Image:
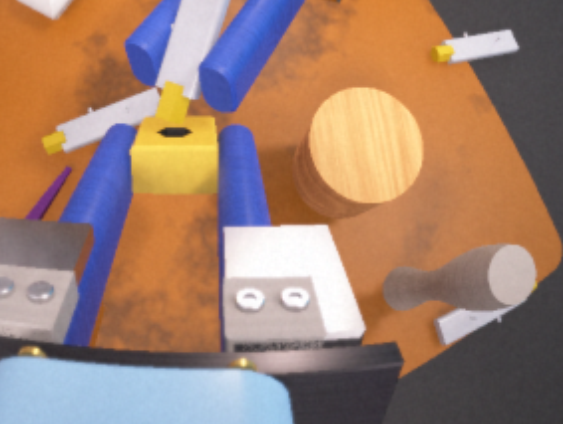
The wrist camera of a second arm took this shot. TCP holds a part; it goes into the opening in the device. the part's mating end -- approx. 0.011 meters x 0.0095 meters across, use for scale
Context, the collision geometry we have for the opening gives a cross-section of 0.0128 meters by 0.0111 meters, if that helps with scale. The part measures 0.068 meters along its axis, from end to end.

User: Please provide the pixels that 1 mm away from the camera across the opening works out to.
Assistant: 0.9
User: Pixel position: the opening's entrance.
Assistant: [174, 132]
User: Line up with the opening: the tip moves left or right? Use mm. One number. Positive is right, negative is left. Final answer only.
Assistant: 2.0
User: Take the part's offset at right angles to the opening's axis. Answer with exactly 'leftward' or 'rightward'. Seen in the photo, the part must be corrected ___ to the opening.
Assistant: rightward
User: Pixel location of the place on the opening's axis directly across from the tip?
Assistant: [174, 118]
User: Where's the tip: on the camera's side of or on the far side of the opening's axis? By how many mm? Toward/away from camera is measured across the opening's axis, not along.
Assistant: Unclear from this view: somewhere between 5.0 mm to the camera's side and 5.0 mm to the far side. A closer look or another angle would help.
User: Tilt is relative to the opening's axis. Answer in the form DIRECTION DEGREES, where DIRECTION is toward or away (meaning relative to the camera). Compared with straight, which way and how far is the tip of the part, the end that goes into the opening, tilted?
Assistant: toward 7
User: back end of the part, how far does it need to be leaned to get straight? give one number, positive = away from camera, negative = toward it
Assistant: -7°
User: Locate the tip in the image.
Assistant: [168, 119]
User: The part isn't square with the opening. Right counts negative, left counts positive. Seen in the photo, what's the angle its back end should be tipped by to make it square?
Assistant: 18°
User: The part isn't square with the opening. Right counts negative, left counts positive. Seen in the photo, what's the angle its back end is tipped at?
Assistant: -18°
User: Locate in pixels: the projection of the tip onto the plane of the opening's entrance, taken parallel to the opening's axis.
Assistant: [169, 133]
